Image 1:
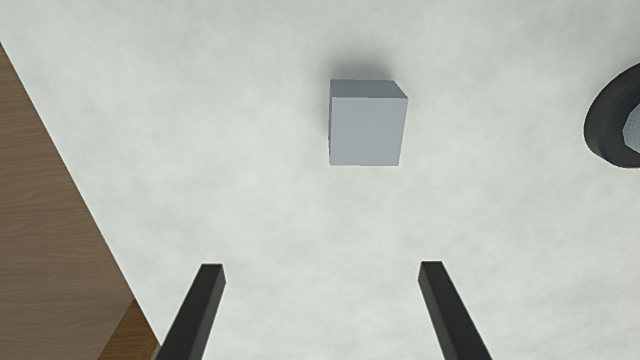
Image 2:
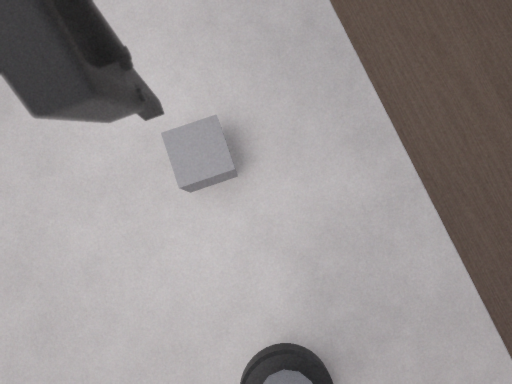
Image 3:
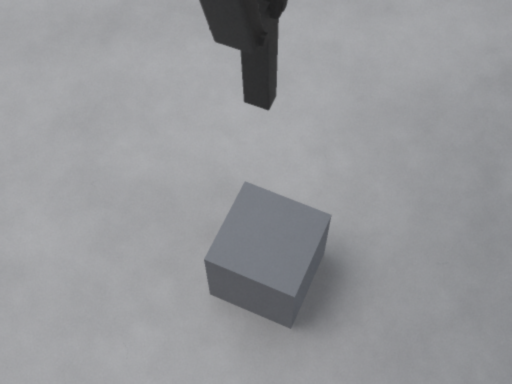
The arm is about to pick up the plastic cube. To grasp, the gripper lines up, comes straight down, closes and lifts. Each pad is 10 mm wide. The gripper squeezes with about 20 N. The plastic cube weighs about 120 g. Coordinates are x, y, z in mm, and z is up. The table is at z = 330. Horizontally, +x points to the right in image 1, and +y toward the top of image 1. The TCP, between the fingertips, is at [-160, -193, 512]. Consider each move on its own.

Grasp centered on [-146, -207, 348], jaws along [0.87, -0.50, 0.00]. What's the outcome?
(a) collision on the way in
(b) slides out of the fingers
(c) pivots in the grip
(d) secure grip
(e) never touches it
b

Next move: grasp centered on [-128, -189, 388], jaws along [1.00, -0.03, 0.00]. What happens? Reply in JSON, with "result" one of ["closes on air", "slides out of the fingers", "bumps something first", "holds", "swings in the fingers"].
{"result": "closes on air"}

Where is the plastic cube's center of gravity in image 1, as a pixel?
[362, 121]

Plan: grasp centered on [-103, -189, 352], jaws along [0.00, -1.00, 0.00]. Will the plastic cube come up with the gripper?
Yes

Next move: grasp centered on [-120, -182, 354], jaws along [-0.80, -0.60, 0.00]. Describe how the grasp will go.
A finger hits the plastic cube on the way in.

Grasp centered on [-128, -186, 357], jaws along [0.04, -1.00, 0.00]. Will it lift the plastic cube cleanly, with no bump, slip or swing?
Yes
